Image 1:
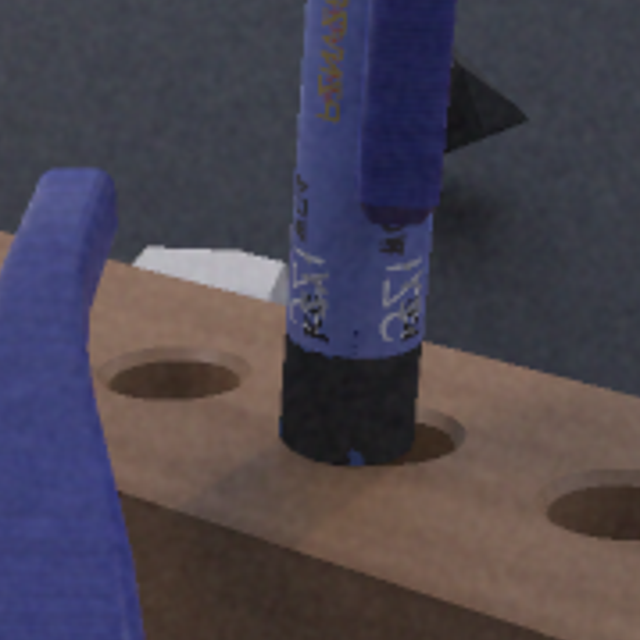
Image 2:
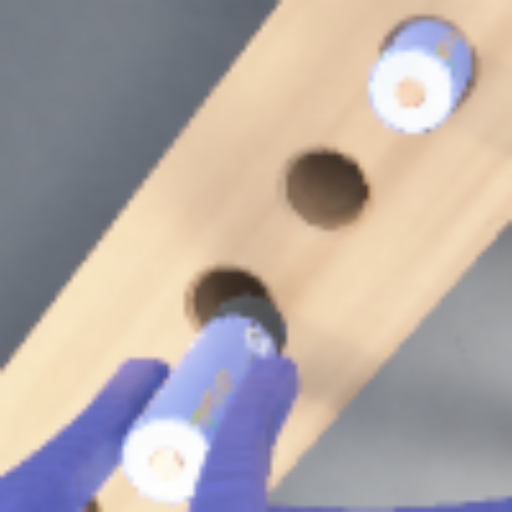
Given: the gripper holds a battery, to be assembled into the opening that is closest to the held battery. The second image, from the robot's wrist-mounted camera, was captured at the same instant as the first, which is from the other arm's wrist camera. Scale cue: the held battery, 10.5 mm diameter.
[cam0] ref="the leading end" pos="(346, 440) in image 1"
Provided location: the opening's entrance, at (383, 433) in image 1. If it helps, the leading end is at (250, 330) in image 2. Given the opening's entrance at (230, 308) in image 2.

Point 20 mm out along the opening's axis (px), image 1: (385, 190)
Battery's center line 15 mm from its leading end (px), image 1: (359, 260)
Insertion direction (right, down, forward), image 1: [-0.01, 0.96, 0.27]
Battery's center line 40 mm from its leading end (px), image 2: (177, 446)
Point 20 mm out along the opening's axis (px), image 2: (187, 367)
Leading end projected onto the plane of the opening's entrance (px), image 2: (251, 329)
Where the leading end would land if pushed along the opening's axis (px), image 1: (346, 446)

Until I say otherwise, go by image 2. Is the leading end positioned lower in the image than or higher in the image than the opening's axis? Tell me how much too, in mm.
Lower, 3 mm

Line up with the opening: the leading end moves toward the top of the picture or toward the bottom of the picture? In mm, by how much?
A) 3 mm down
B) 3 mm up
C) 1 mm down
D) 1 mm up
B

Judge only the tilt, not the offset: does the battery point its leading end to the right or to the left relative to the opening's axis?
Left

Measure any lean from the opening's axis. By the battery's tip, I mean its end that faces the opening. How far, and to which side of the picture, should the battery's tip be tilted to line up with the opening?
3.3° to the right

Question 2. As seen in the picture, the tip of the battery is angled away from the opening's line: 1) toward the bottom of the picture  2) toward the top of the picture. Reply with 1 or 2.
1

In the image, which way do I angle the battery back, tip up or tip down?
Tip up

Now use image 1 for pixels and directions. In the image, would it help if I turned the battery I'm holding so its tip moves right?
Yes
